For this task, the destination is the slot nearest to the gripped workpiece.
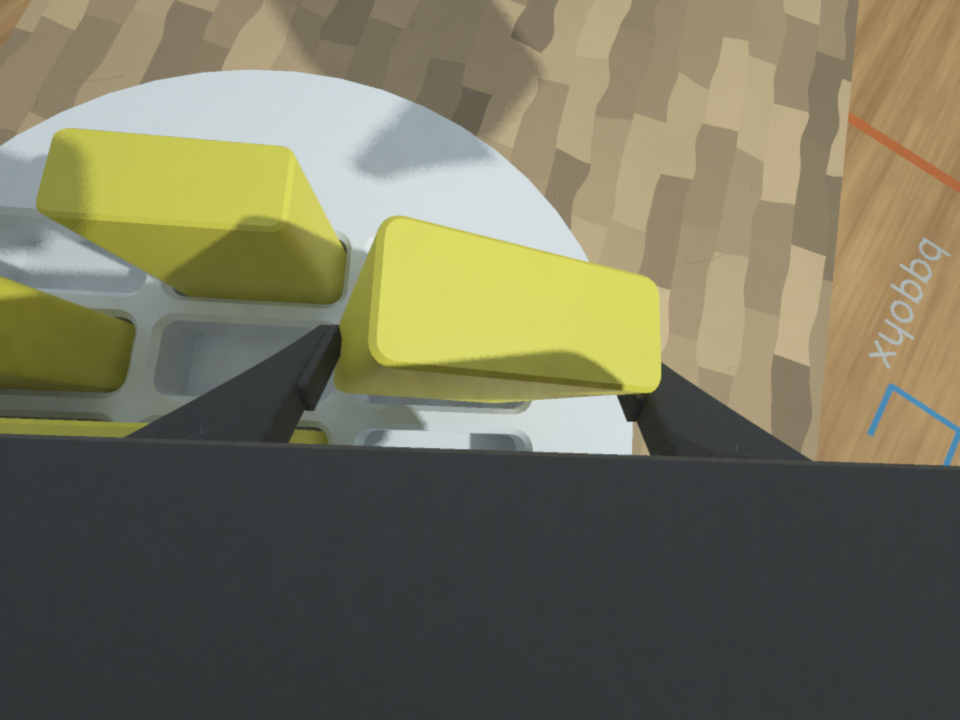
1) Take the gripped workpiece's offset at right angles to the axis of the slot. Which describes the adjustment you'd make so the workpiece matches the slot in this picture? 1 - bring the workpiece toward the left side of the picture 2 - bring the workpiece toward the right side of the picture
2
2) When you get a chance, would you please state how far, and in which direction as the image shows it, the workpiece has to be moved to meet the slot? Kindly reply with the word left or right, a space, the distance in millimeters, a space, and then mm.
right 5.6 mm
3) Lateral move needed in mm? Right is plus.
5.6 mm
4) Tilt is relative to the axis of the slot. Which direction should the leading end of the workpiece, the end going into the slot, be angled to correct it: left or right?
right
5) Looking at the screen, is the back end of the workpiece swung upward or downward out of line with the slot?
downward
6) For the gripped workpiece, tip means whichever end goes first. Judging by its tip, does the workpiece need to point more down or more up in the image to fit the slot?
down
